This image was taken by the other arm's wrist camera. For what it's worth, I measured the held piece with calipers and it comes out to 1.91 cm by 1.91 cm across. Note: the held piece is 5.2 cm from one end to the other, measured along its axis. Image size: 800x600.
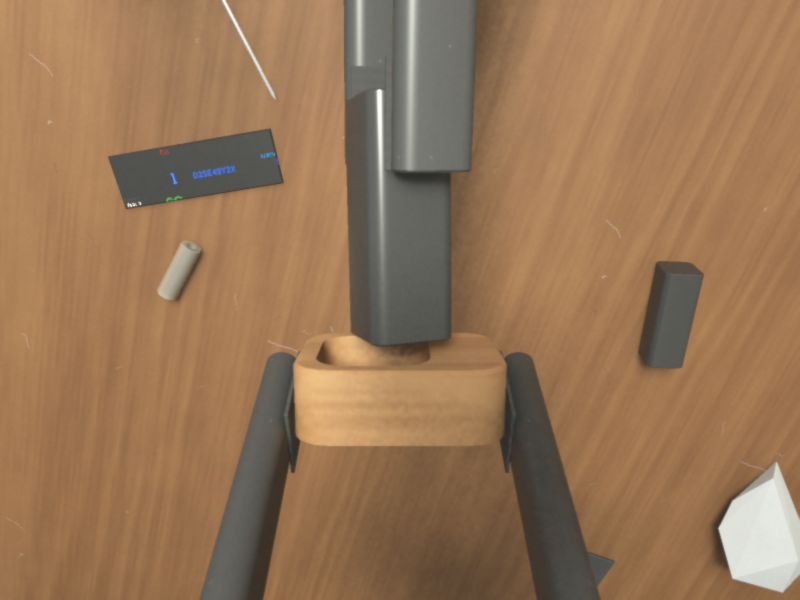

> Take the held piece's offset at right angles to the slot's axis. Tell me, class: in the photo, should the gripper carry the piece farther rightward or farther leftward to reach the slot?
It should carry it farther leftward.
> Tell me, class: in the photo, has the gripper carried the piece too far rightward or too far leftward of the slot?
It has carried it too far rightward.
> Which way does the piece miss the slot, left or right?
right
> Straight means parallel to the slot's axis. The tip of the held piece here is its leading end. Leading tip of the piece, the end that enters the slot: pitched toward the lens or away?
Toward the lens
